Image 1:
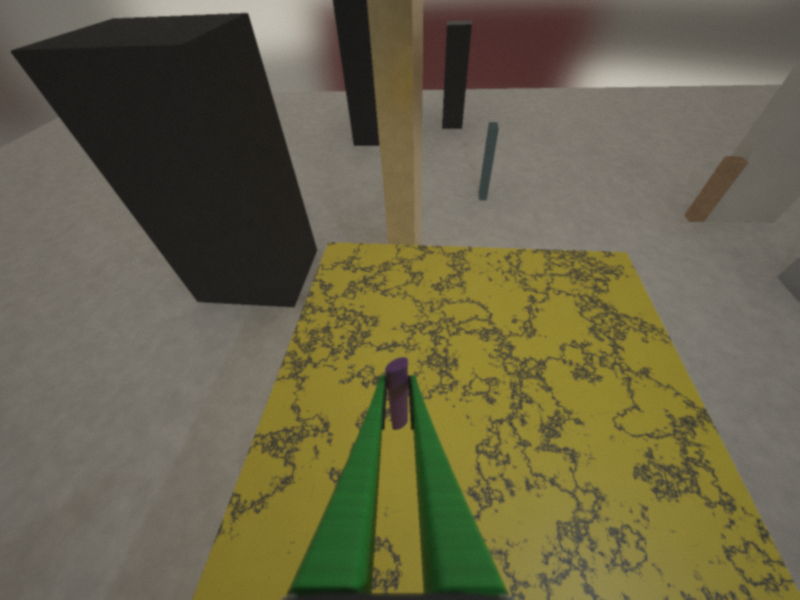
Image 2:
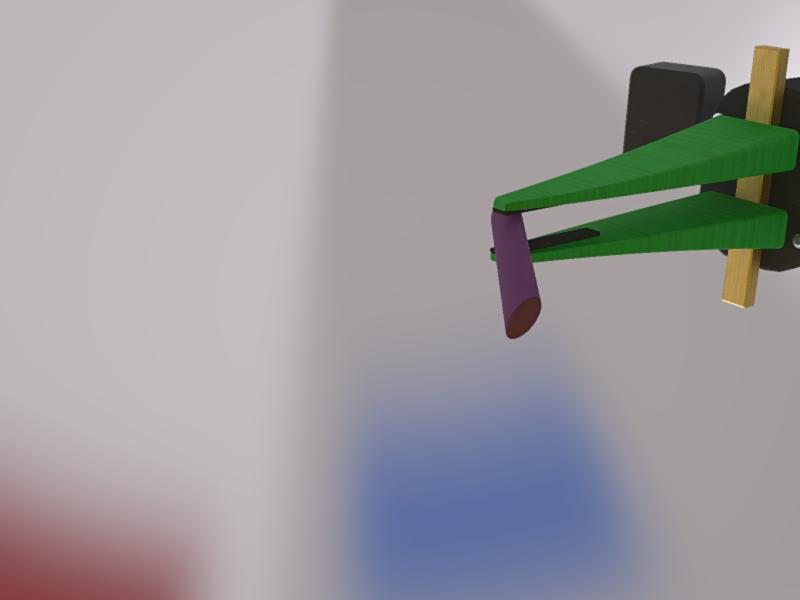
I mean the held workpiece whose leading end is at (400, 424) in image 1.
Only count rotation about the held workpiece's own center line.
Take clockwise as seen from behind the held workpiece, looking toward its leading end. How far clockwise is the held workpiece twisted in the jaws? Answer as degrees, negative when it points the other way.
-31
